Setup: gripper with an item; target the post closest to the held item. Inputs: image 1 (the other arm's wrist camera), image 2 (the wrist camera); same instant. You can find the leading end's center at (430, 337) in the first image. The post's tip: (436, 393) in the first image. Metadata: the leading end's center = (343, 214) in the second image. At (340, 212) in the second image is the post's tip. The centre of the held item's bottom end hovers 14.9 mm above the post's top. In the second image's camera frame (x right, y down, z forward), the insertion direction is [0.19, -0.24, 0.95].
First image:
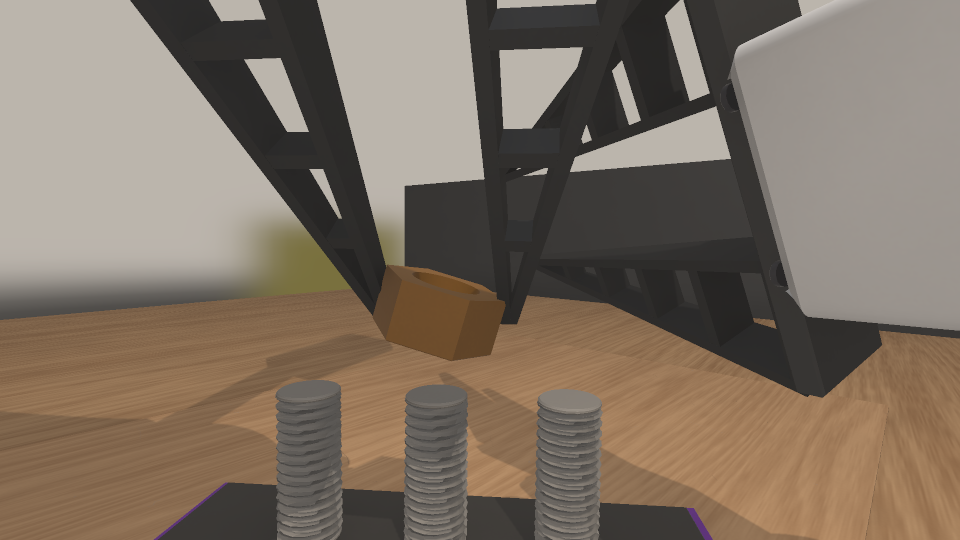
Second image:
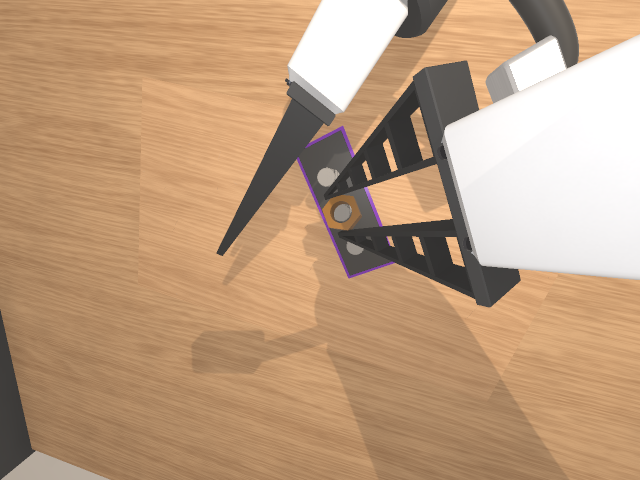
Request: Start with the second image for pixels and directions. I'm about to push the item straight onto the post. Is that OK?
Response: Not yet. Tilt the item's back end 5° right and 15° down in the image, pivoting on its leading end. Move the item 4.0 mm left and 1.0 mm down in the image. Then push it straight on.
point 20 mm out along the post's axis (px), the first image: (437, 313)
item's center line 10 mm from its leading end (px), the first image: (442, 297)
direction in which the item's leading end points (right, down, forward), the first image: [-0.28, 0.95, 0.10]
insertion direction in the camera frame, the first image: [-0.01, 1.00, 0.06]
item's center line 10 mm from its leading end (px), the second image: (341, 212)
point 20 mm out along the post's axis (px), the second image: (338, 216)
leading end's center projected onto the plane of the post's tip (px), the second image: (345, 211)
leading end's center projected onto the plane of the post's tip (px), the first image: (430, 398)

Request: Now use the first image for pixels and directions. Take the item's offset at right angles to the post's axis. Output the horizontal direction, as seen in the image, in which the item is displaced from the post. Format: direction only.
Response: left
